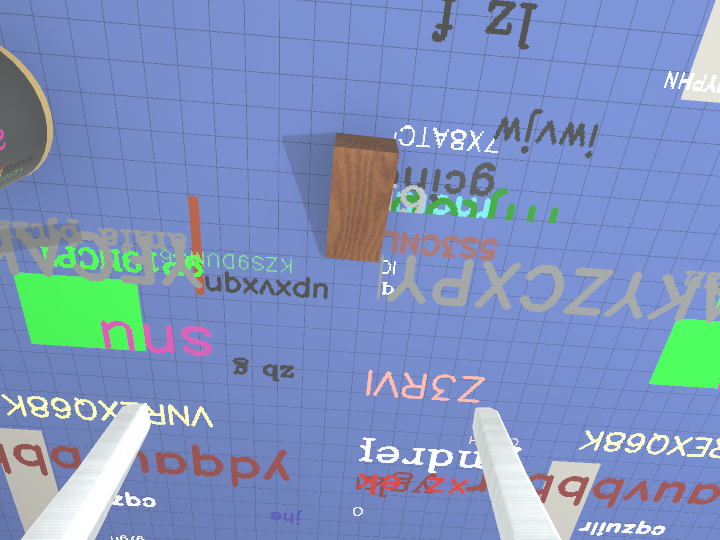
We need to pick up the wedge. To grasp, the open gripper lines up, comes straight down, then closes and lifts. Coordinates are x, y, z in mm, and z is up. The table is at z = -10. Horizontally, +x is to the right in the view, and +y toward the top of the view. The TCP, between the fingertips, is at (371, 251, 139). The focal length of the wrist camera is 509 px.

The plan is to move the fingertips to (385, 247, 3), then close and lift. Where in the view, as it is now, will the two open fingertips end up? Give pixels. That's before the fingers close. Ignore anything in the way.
(290, 210) and (445, 212)

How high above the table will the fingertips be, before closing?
13 mm

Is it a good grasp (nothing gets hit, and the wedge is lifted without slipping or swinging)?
Yes.

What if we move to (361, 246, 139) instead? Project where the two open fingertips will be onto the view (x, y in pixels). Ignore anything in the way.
(106, 428) and (426, 431)

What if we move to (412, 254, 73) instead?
(343, 264) and (558, 267)

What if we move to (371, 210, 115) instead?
(204, 458) and (444, 460)
